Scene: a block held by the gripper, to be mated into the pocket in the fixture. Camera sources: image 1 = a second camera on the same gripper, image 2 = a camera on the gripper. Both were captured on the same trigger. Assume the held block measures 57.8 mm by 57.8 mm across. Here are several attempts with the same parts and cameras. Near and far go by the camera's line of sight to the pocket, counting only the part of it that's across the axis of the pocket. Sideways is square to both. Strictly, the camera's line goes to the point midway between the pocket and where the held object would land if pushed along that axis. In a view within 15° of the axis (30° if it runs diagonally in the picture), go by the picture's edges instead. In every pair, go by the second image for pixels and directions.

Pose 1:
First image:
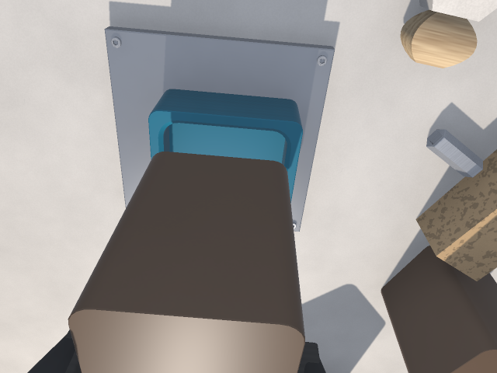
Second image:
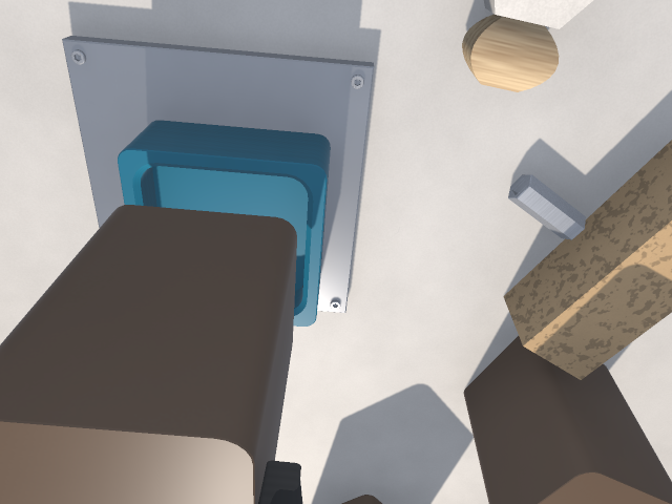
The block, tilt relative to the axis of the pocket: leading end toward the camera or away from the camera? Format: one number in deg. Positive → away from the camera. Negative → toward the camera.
0.0
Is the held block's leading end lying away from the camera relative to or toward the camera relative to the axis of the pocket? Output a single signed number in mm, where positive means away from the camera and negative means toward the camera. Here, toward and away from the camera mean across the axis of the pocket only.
-0.1
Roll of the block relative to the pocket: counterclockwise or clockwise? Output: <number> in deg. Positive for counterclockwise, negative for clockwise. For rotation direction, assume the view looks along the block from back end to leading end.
0.0
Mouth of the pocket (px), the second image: (225, 247)
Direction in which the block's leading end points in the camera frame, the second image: [0.04, -0.54, 0.84]

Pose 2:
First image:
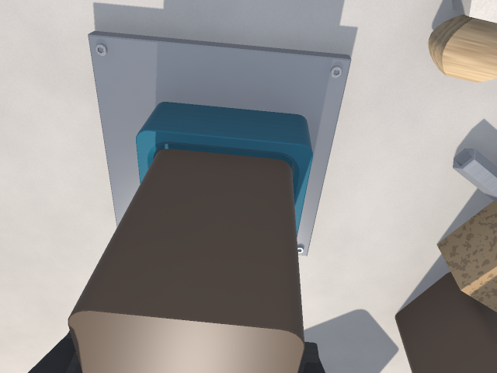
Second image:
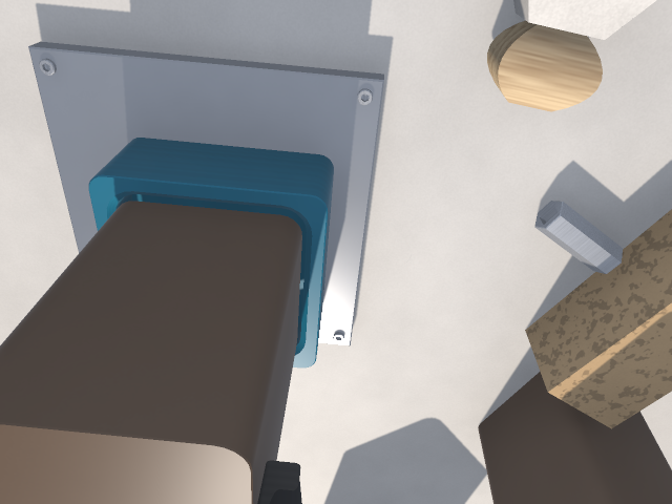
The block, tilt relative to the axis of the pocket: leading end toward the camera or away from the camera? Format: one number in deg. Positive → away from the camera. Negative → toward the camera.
0.0
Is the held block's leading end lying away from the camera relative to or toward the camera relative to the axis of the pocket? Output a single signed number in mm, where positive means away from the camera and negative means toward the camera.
0.0
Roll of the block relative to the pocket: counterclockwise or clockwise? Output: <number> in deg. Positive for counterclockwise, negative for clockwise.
0.0
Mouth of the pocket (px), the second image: (213, 283)
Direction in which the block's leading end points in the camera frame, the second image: [0.06, -0.56, 0.83]

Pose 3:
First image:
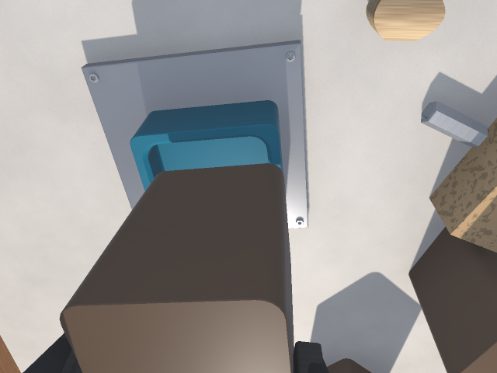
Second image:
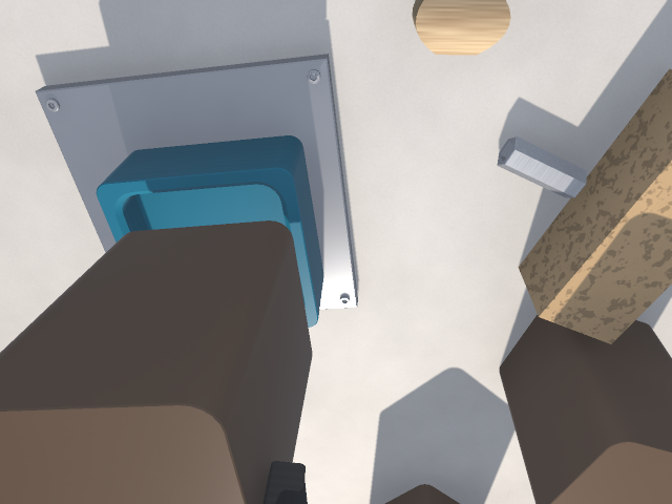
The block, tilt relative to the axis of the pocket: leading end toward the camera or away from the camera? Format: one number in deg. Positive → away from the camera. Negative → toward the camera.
5.7
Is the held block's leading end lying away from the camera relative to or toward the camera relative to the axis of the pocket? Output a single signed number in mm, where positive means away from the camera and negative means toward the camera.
-4.7
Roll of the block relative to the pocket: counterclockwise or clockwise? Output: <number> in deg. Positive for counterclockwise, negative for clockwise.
0.2
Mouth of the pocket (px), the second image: (214, 261)
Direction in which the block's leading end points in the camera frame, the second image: [0.08, -0.46, 0.89]

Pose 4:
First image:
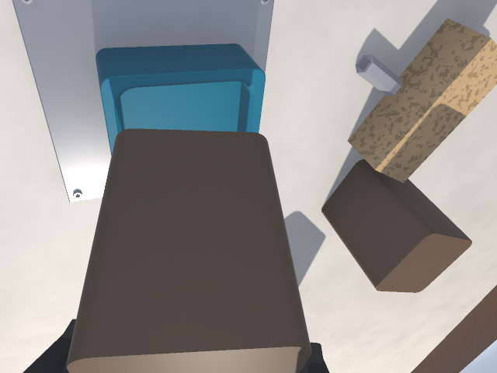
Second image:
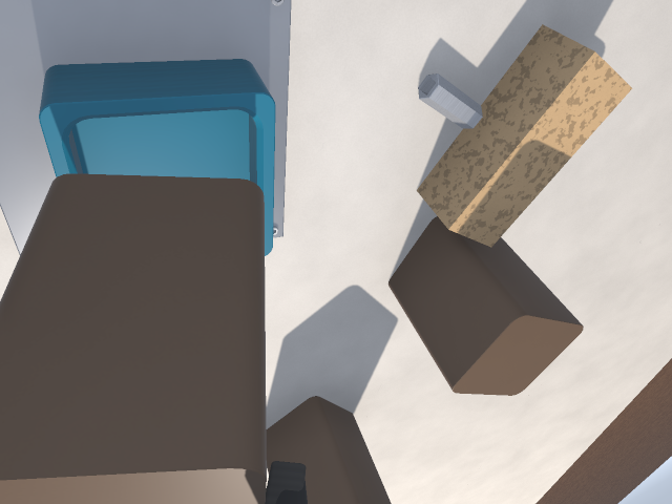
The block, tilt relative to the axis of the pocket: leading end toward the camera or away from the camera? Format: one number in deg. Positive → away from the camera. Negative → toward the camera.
-5.5
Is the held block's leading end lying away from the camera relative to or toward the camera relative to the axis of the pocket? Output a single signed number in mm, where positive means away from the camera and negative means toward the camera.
-0.3
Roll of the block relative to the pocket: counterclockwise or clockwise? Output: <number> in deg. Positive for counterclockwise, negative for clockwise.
0.0
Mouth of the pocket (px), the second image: (176, 194)
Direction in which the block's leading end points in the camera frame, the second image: [-0.10, -0.73, 0.68]

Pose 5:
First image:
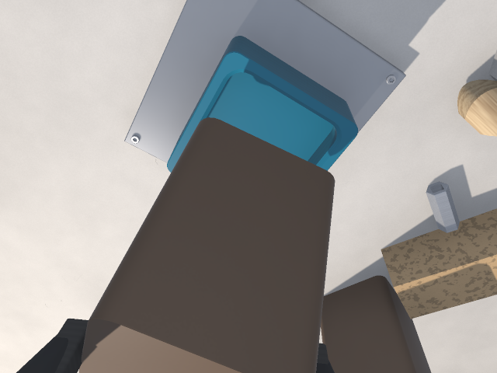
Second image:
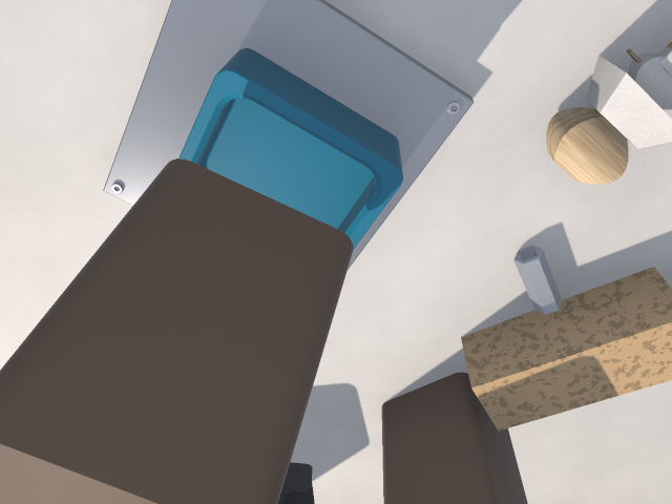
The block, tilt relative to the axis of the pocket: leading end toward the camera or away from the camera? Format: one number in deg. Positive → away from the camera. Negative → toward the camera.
-13.3
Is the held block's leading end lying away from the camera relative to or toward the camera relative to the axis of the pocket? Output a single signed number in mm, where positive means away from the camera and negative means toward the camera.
2.9
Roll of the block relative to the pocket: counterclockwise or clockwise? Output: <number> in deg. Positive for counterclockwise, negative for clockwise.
7.0
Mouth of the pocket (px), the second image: (271, 203)
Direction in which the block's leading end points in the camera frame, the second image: [0.23, -0.69, 0.69]

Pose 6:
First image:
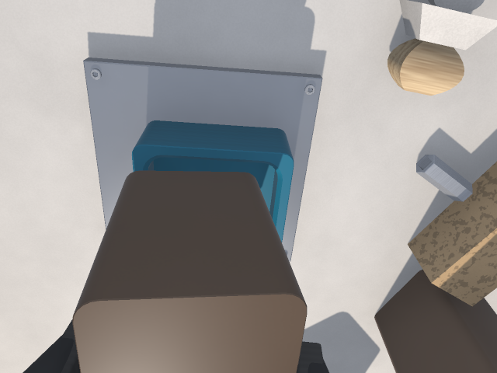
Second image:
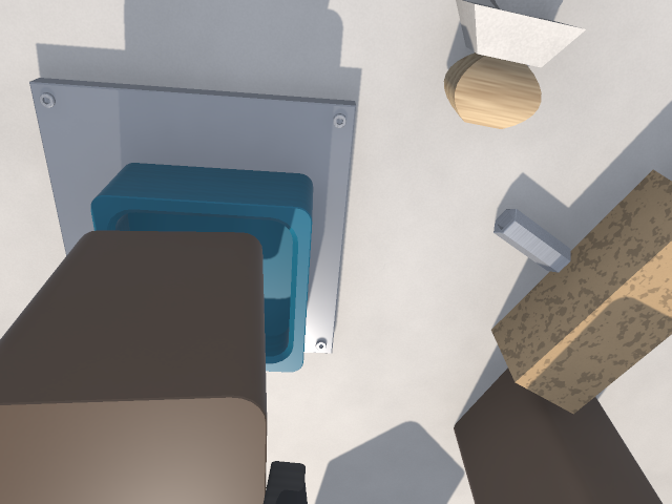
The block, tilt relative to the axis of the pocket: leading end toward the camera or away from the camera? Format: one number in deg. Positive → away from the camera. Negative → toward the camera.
7.3
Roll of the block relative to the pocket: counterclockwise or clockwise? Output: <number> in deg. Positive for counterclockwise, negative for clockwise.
0.0
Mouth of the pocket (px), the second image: (206, 293)
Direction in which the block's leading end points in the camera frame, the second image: [-0.14, -0.42, 0.90]
